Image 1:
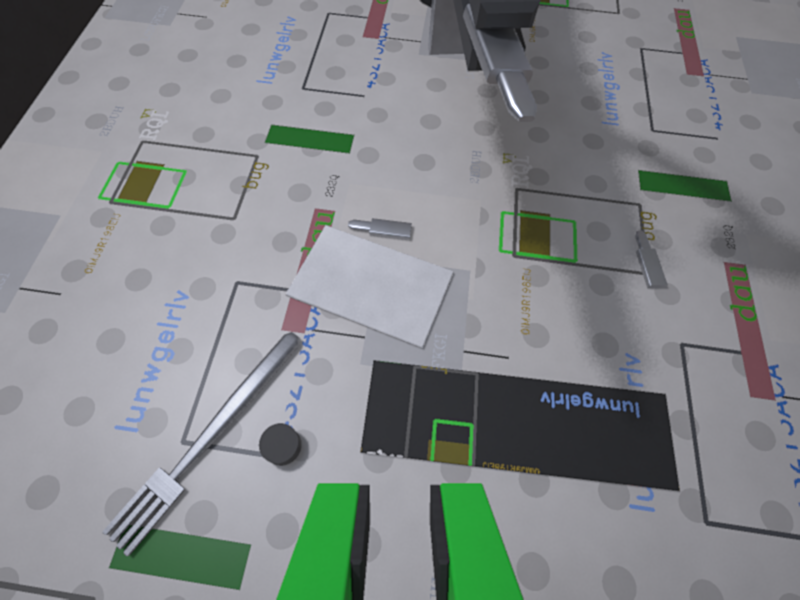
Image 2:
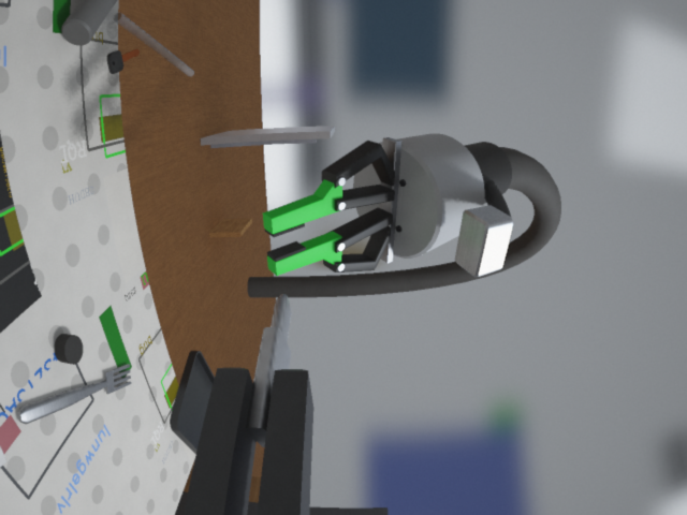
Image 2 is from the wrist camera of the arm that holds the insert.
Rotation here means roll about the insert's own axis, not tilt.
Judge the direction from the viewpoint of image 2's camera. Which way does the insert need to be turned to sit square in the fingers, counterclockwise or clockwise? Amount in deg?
Clockwise, 9°
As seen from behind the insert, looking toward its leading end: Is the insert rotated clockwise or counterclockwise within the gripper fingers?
Counterclockwise
